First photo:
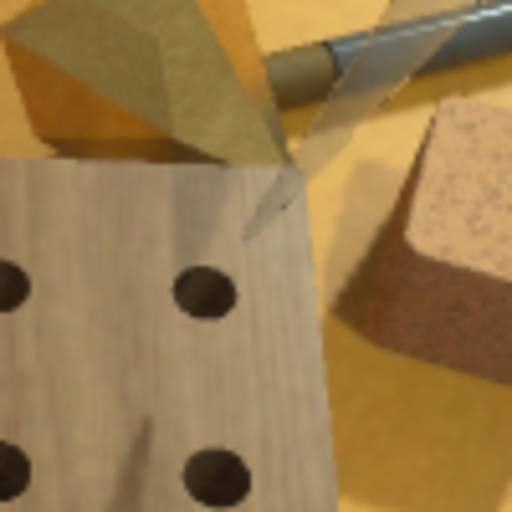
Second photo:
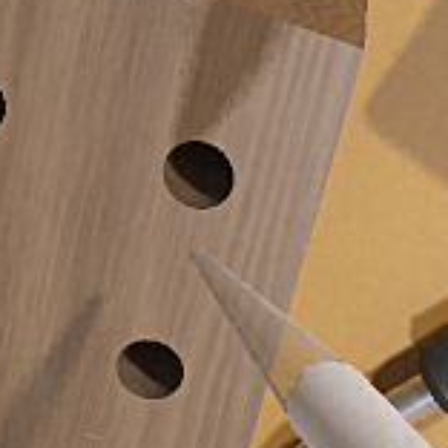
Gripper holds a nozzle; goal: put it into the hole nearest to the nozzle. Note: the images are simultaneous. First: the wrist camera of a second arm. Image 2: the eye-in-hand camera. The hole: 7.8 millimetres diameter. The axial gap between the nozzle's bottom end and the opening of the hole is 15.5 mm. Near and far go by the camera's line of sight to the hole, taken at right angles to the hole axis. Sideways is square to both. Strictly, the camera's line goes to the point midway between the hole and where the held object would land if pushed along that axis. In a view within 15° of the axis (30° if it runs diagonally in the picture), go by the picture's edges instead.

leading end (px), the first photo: [245, 239]
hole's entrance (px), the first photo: [204, 292]
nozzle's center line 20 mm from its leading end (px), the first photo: [340, 118]
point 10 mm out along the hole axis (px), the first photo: [218, 246]
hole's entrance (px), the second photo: [198, 175]
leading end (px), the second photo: [196, 253]
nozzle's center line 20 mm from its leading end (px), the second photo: [254, 319]
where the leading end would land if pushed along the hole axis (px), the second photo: [209, 203]
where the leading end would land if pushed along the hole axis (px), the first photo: [221, 312]

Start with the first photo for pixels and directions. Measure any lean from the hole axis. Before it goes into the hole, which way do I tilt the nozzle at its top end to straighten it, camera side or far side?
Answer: Camera side

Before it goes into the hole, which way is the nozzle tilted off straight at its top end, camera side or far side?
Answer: Far side

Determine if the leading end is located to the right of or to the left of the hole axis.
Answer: right

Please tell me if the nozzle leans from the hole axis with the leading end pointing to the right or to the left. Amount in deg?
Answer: 17 degrees left

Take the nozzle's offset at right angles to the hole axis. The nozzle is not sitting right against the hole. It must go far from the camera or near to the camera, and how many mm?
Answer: Far from the camera, by 2.1 mm.

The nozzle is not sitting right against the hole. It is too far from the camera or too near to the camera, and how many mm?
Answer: Too near to the camera, by 2.1 mm.
